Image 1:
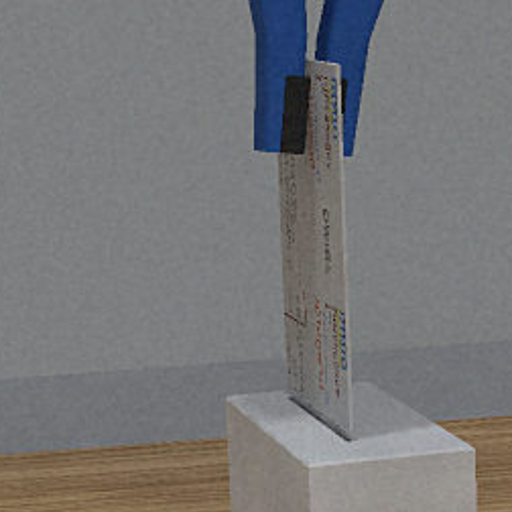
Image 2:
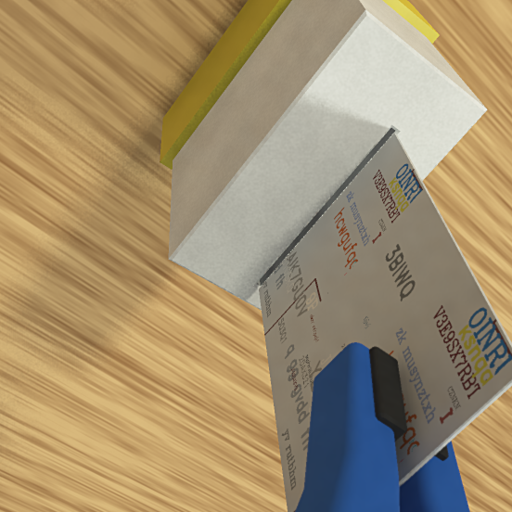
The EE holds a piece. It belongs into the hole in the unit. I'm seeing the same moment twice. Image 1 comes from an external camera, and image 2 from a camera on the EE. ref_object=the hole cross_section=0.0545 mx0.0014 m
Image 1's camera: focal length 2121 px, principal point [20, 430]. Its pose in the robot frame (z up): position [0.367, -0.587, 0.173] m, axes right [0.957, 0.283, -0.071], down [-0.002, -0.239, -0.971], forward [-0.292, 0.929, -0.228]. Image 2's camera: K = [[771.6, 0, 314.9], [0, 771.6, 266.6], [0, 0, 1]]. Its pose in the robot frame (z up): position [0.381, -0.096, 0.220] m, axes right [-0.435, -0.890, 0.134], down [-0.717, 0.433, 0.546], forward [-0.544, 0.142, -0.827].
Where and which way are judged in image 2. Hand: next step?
It's lined up and straight, so guide it straight in.

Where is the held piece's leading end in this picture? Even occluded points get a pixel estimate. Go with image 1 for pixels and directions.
[318, 409]

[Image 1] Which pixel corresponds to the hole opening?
[318, 416]

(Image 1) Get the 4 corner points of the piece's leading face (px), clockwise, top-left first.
[289, 388], [292, 388], [351, 431], [347, 431]

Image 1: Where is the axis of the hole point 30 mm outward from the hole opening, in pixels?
[314, 297]

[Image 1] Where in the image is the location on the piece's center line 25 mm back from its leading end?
[314, 309]

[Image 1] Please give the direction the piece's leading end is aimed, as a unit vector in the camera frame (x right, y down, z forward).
[0.07, 0.97, 0.23]

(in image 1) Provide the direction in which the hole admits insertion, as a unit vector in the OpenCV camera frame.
[0.07, 0.97, 0.23]

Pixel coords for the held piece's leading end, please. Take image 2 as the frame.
[324, 215]

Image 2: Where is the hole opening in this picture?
[322, 212]

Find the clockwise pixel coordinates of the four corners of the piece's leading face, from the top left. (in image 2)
[390, 136], [393, 138], [264, 286], [261, 285]

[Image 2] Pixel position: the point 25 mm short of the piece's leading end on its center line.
[340, 270]

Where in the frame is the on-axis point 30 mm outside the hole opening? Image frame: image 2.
[342, 278]

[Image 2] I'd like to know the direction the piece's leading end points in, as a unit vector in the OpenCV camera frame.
[-0.13, -0.54, 0.83]

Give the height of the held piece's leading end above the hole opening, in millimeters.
1.9

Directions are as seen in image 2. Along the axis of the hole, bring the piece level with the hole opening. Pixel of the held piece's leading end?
[323, 211]

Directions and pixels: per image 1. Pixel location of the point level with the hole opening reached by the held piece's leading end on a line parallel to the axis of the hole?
[319, 416]
